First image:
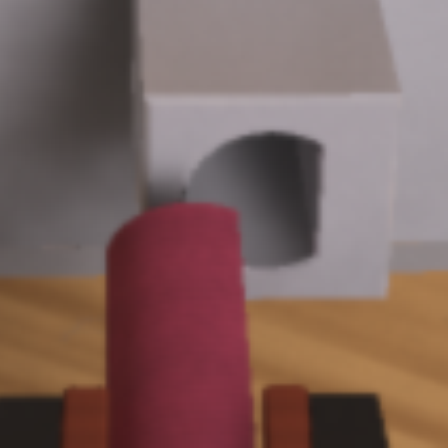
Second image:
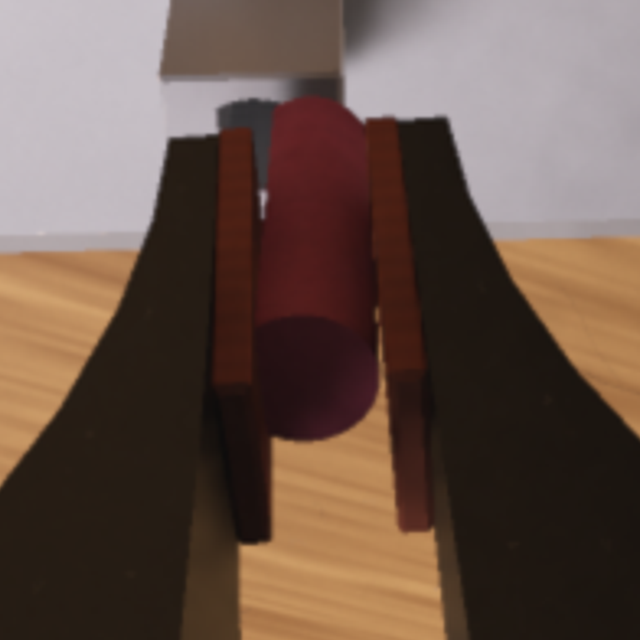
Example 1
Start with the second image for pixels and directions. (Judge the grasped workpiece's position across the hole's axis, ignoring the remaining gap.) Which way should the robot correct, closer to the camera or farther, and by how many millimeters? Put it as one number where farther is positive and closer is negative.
+2.0 mm
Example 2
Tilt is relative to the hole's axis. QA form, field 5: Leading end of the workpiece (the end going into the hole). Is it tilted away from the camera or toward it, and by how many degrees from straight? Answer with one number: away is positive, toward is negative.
12.2°
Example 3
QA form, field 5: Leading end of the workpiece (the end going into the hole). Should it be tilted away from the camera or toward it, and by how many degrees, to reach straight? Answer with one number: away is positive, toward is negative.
-12.2°
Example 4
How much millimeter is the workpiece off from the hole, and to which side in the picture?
4.7 mm to the right
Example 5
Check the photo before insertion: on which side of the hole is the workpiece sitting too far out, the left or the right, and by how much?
The right, 4.7 mm
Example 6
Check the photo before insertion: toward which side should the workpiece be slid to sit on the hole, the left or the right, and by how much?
The left, 4.7 mm
